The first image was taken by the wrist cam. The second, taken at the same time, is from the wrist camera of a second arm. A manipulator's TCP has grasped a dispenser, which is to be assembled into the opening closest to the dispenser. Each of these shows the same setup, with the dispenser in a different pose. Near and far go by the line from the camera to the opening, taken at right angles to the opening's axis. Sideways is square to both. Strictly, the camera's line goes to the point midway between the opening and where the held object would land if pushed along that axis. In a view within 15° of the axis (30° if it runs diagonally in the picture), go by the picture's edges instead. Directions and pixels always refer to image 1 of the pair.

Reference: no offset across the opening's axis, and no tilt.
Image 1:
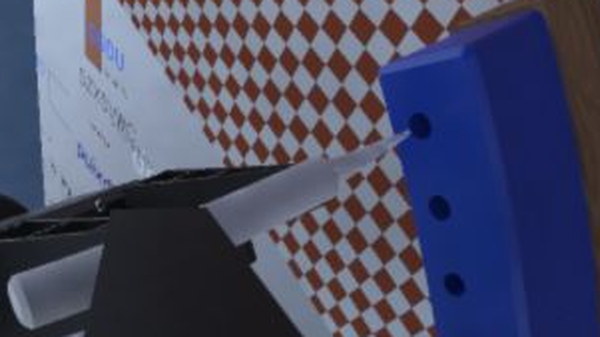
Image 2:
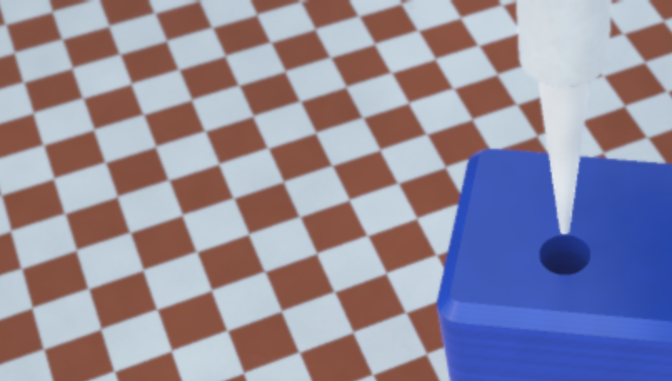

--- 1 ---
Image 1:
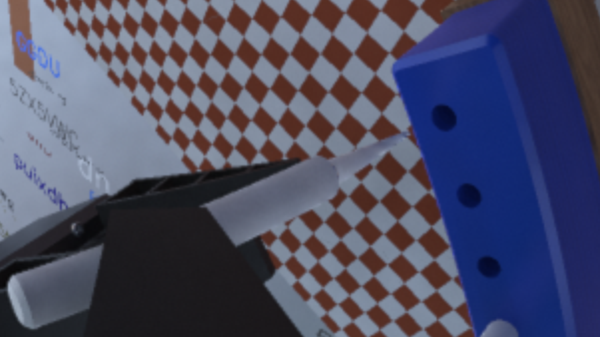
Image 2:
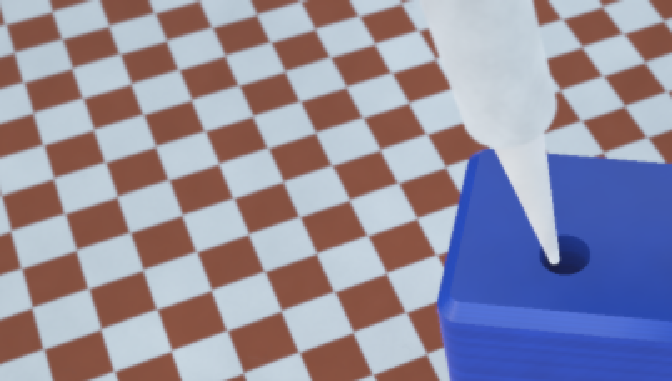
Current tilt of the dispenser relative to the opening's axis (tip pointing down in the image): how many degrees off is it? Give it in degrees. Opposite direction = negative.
11

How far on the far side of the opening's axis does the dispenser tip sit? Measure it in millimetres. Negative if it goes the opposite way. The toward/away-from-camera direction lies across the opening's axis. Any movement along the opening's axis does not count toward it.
5

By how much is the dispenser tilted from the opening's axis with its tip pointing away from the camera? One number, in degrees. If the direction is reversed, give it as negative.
-3

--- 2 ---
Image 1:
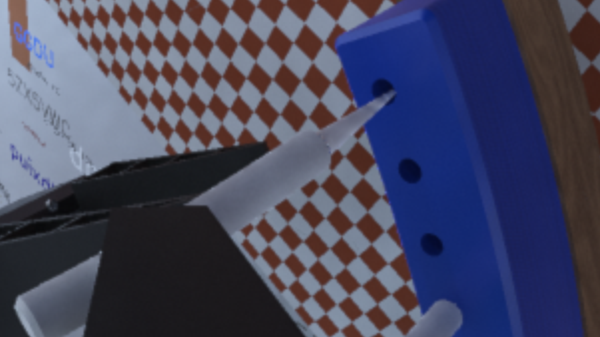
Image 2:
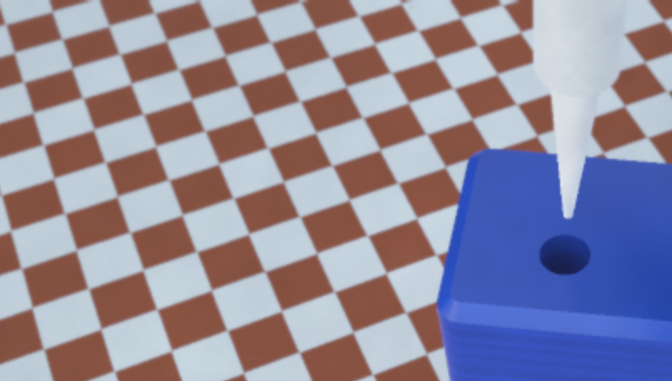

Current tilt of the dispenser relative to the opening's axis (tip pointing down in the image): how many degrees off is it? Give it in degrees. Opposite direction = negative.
-1

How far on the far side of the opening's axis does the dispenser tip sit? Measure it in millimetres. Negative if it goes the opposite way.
-4

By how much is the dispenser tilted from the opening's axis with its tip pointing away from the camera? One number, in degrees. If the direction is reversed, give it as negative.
-7
